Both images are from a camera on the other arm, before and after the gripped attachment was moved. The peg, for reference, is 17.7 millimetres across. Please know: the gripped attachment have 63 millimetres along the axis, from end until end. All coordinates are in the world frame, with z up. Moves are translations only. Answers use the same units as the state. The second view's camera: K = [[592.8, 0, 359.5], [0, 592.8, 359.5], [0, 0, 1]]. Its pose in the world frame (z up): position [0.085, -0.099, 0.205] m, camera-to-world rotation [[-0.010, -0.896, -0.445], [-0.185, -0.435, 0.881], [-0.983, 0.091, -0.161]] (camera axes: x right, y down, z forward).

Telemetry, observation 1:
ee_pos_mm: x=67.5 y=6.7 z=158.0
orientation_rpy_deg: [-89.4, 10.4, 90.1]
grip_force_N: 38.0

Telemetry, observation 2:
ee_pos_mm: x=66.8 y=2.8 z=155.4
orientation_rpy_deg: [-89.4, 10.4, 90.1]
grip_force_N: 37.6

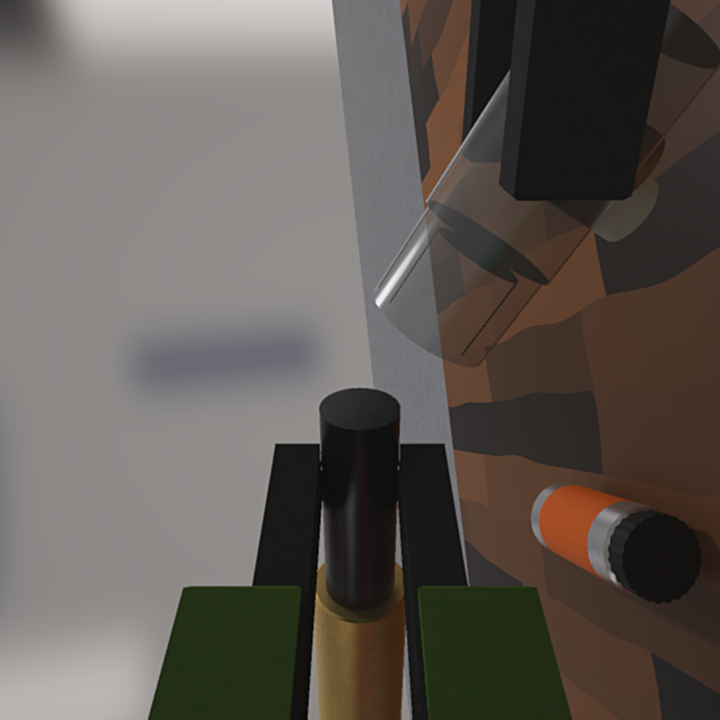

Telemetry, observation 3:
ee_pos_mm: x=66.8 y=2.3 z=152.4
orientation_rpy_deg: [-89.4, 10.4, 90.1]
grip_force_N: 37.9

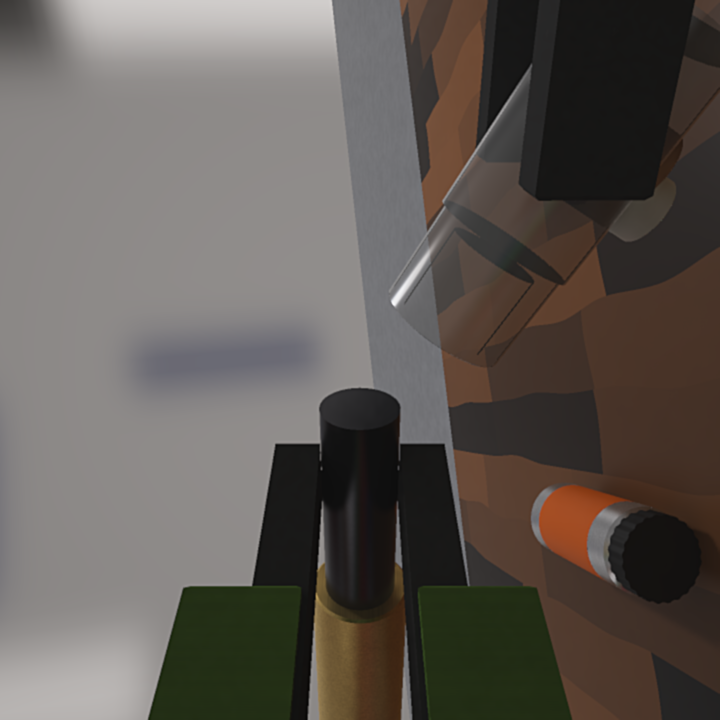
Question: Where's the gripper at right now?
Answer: x=66.8 y=2.3 z=152.4
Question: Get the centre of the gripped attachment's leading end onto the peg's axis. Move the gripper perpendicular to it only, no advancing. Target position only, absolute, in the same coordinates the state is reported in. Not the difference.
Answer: x=67.0 y=4.9 z=169.0
